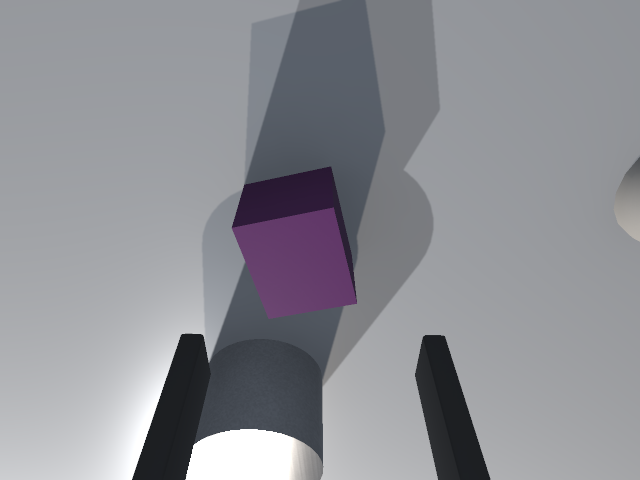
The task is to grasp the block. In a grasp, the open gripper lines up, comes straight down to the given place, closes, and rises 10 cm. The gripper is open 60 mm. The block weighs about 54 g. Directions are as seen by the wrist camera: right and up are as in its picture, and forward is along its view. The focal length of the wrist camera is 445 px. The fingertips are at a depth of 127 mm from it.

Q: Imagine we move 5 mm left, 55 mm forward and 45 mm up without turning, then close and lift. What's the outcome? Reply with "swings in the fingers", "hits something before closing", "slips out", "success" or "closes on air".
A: success

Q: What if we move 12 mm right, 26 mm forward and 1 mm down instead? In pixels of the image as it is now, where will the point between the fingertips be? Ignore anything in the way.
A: [347, 336]

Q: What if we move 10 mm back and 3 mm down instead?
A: [312, 376]
